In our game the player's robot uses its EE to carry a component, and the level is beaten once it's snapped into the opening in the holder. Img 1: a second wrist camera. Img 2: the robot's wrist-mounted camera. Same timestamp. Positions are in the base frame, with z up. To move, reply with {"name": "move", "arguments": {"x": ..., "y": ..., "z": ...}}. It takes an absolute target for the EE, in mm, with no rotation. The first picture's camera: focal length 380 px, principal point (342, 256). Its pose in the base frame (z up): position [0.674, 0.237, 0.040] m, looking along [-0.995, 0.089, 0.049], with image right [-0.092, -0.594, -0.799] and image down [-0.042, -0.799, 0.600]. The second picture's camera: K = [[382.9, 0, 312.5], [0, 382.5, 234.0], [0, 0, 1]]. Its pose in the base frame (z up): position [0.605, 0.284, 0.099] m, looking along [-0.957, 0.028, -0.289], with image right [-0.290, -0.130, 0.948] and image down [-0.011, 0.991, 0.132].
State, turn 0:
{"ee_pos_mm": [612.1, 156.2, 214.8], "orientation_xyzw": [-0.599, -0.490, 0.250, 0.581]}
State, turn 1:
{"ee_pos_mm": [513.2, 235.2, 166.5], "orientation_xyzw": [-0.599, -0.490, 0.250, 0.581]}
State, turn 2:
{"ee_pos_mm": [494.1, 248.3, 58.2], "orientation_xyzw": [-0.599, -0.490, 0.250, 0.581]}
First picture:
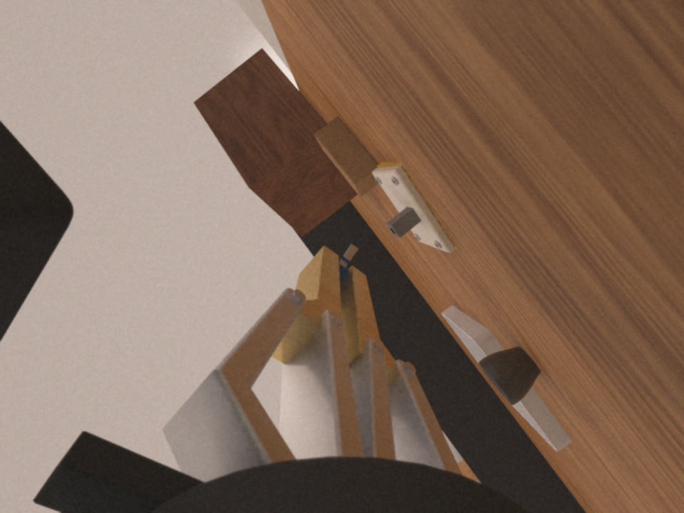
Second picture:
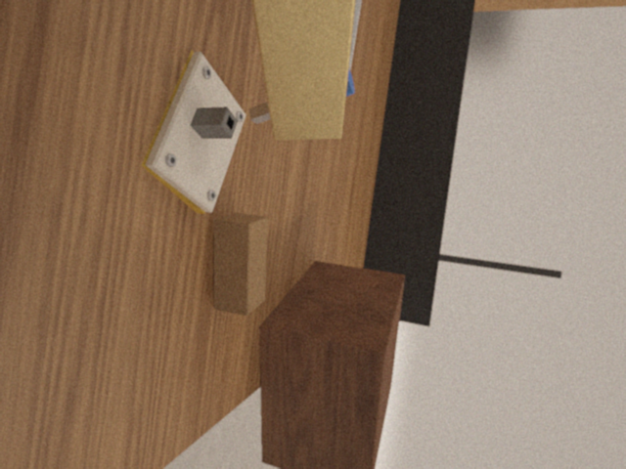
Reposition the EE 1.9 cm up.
{"name": "move", "arguments": {"x": 494.1, "y": 248.3, "z": 77.2}}
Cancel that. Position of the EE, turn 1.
[513.2, 235.2, 166.5]
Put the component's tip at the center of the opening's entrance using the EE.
{"name": "move", "arguments": {"x": 472.2, "y": 244.9, "z": 37.5}}
